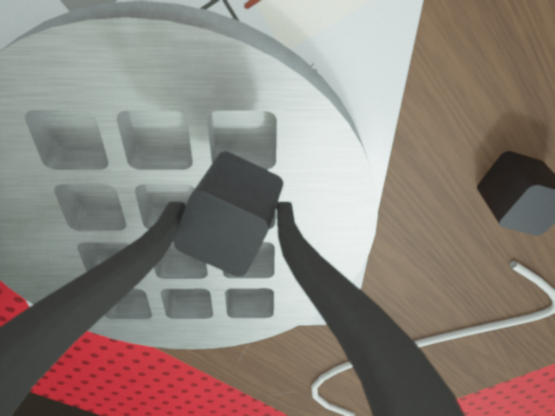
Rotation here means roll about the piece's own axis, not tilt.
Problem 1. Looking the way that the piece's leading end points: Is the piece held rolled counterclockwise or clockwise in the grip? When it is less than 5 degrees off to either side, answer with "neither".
clockwise
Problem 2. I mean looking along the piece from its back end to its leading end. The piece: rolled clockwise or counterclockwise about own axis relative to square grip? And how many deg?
22.5 degrees clockwise
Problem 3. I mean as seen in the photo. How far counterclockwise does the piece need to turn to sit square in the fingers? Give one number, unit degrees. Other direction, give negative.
22.5
